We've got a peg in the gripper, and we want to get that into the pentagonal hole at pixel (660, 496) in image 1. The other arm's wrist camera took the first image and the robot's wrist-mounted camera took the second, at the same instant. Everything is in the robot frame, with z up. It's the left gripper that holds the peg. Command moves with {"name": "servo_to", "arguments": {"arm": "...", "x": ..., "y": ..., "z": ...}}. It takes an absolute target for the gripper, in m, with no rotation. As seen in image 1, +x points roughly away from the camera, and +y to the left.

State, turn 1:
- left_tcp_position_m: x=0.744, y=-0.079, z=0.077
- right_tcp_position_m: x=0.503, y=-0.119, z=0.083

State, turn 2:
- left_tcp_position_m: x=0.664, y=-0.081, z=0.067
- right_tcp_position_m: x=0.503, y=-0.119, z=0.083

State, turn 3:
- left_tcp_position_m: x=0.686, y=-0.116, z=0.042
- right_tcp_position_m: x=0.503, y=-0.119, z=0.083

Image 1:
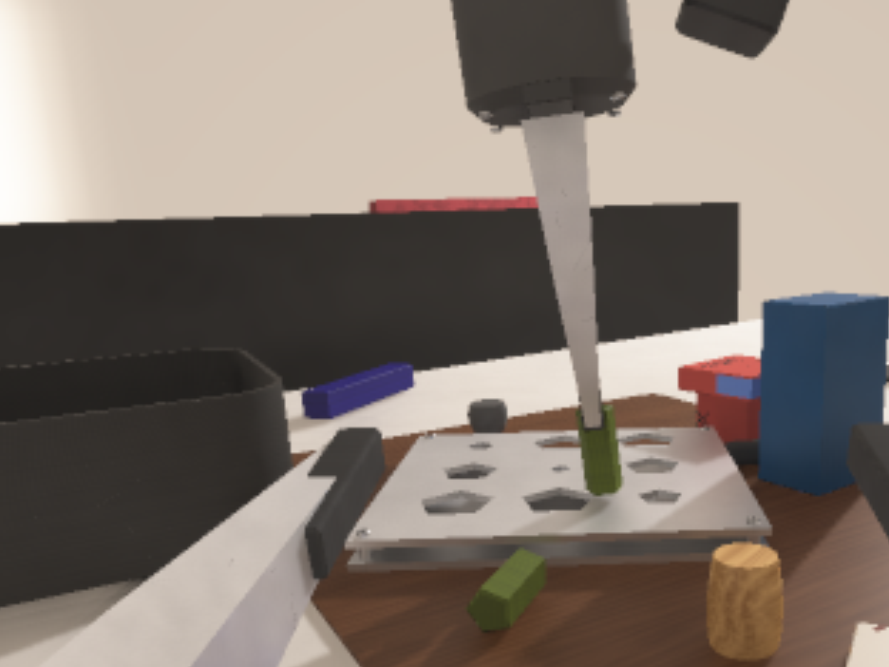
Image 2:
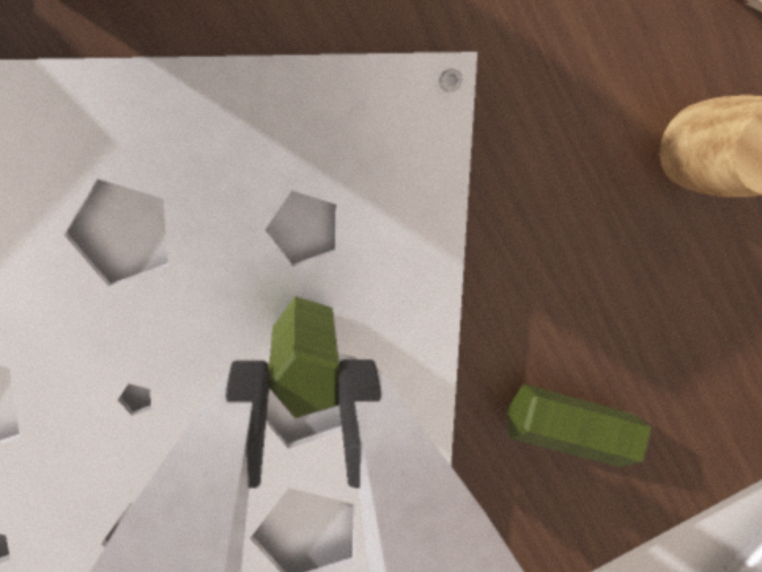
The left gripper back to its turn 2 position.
{"name": "servo_to", "arguments": {"arm": "left", "x": 0.664, "y": -0.081, "z": 0.067}}

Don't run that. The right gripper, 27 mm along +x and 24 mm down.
{"name": "servo_to", "arguments": {"arm": "right", "x": 0.530, "y": -0.119, "z": 0.059}}
